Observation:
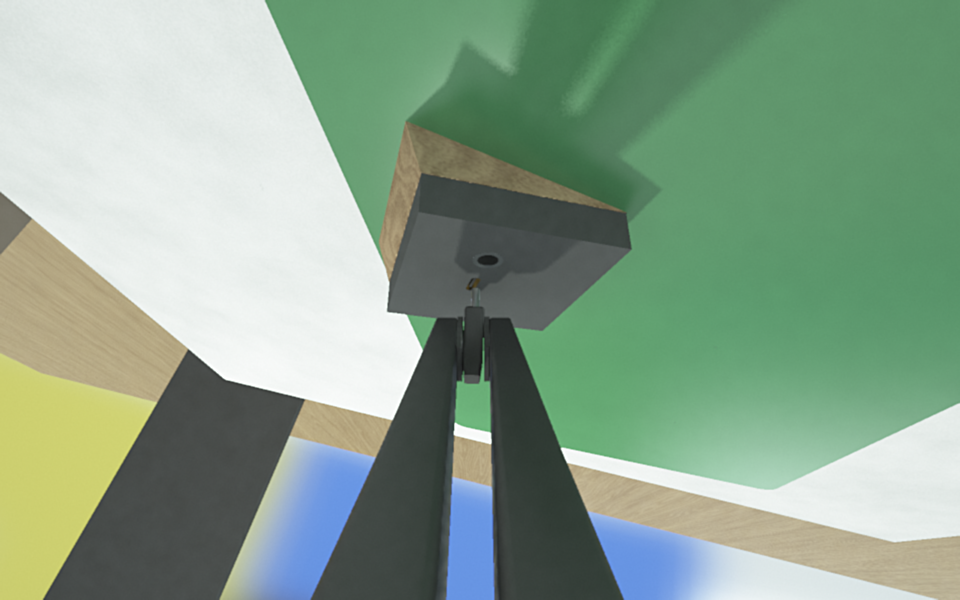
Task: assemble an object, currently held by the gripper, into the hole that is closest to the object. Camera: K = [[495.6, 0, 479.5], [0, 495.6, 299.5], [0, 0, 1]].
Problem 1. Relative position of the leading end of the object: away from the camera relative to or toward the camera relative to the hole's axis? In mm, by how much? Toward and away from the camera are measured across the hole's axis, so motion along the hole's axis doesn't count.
3 mm away
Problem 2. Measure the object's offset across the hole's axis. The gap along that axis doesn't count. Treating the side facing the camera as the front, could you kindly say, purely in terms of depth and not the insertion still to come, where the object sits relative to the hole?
Behind it
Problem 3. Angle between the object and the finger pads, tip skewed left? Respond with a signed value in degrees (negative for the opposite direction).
-2
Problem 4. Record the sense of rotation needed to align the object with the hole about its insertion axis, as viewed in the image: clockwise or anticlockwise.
clockwise
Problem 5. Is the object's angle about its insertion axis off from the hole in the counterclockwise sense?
Yes.
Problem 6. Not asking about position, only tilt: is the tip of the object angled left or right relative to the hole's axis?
Right
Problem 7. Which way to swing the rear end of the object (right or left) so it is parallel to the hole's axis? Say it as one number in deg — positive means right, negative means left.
2
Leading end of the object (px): (475, 293)
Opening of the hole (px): (472, 284)
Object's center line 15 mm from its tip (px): (473, 337)
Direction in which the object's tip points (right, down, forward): [0.04, -0.89, 0.45]
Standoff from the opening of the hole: 2 mm
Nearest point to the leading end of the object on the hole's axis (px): (472, 289)
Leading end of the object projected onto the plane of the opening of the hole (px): (475, 288)
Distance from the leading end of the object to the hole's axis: 3 mm
